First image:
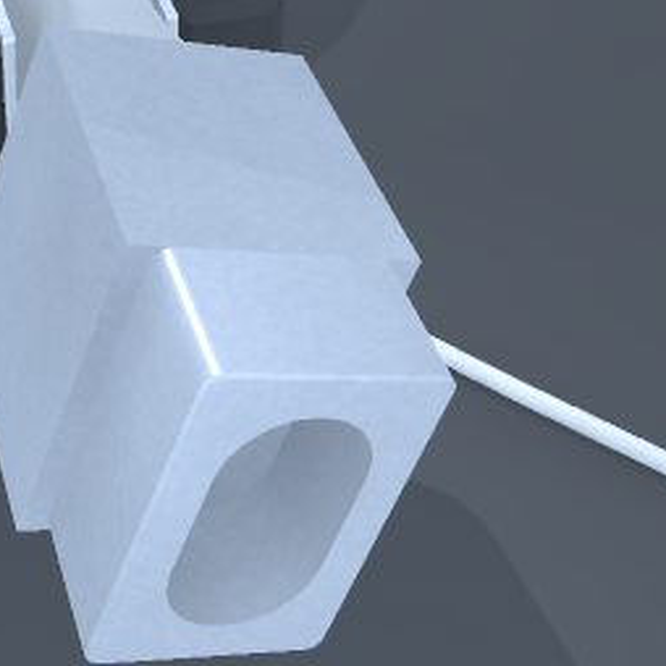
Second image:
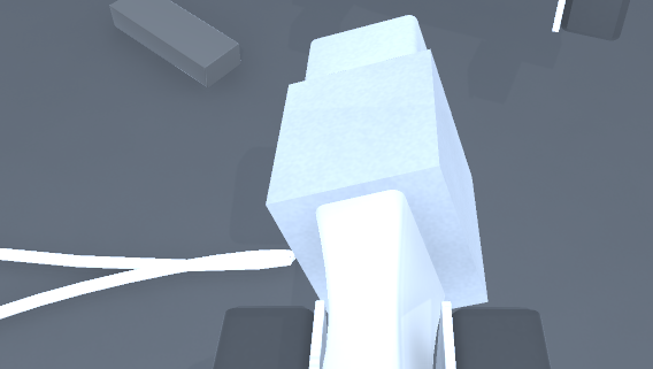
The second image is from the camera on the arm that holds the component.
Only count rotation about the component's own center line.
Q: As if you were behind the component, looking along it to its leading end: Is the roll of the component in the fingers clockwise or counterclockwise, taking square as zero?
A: Counterclockwise
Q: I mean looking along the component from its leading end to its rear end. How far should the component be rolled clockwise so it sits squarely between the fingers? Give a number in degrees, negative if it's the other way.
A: -17.7
